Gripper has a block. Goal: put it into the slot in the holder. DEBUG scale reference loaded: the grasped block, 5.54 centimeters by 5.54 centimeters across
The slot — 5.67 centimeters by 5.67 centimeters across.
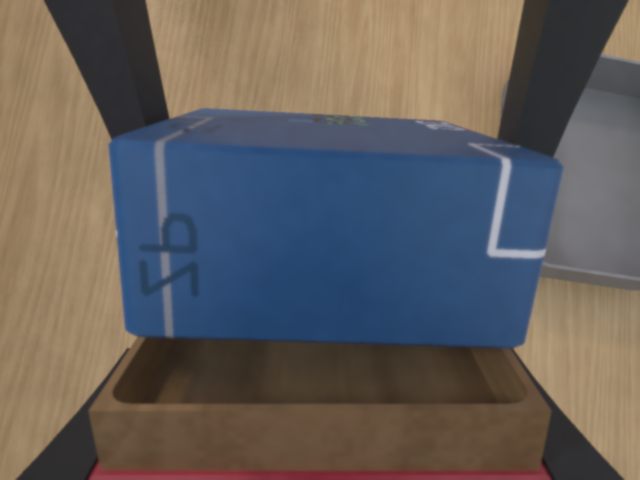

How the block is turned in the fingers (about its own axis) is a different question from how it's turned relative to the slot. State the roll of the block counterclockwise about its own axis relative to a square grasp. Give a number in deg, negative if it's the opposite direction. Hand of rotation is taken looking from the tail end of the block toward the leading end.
7
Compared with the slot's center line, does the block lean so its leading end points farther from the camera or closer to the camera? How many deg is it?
1° closer
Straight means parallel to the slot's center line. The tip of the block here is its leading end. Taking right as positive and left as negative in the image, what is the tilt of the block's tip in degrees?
-3°
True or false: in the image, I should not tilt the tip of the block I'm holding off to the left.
True
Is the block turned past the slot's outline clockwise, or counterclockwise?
counterclockwise
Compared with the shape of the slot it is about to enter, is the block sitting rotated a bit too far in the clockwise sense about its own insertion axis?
No
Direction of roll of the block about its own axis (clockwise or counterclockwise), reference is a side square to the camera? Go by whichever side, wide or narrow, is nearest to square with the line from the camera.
Counterclockwise
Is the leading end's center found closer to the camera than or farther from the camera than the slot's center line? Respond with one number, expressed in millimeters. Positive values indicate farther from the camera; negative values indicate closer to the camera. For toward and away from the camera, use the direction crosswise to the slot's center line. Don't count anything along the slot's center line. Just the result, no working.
3
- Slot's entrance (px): [320, 302]
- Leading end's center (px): [322, 267]
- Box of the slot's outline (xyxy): [103, 247, 536, 403]
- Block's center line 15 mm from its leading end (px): [326, 189]
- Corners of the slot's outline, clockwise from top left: [202, 247], [437, 247], [536, 403], [103, 403]
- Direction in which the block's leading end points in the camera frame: [-0.05, 0.94, 0.33]
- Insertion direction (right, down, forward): [0.00, 0.94, 0.35]
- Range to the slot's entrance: 9.0 cm
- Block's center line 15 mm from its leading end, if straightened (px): [322, 189]
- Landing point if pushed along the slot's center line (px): [322, 294]
